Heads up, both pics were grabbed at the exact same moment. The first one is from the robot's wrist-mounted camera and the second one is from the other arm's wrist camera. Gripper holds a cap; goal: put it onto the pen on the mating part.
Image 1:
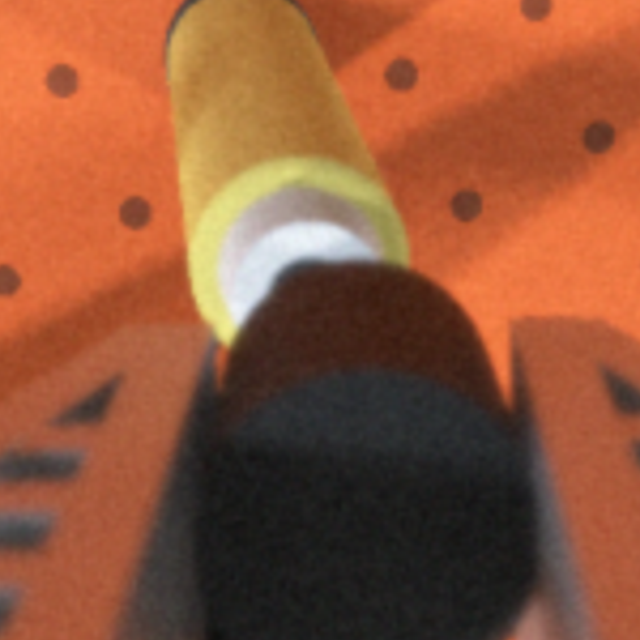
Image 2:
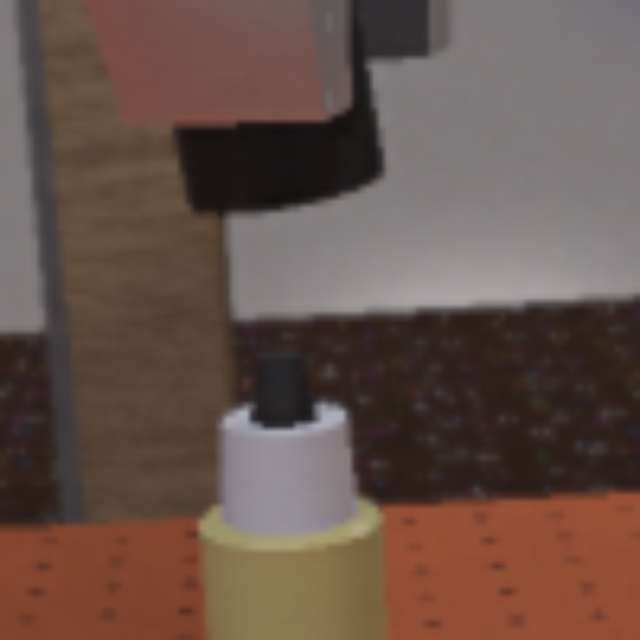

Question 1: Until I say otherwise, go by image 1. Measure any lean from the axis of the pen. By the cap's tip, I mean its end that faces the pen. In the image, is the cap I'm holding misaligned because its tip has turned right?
Yes
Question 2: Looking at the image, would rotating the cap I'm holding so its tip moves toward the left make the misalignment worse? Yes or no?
No
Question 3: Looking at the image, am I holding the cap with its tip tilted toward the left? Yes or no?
No
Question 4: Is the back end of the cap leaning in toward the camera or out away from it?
toward
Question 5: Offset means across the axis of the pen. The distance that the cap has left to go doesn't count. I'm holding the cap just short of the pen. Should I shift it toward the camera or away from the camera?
I should shift it toward the camera.
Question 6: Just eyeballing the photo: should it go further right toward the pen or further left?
It should go further left.
